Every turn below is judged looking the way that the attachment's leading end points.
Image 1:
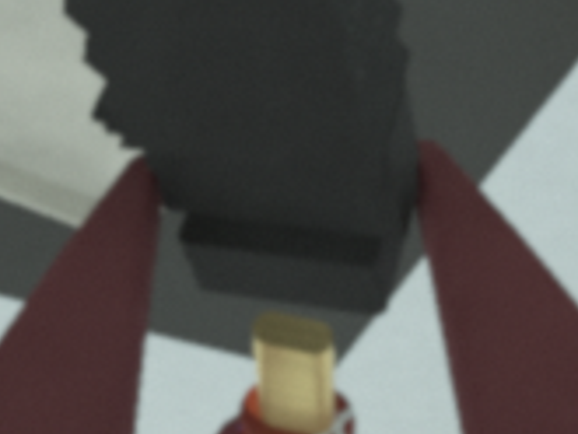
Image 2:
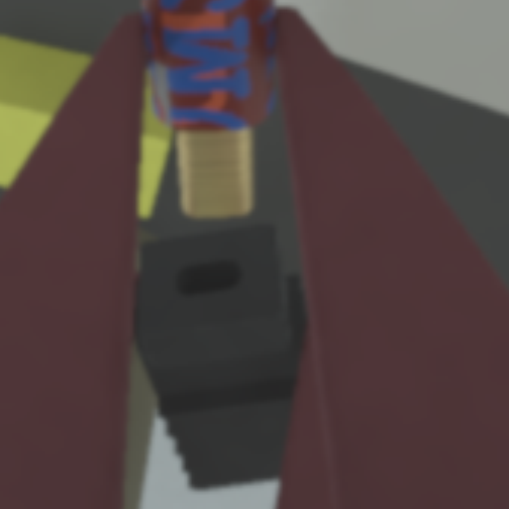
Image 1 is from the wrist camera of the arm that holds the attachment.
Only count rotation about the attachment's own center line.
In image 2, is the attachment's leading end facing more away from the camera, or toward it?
Toward
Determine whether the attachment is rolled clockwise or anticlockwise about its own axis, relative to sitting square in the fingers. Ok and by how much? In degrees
17.5° clockwise
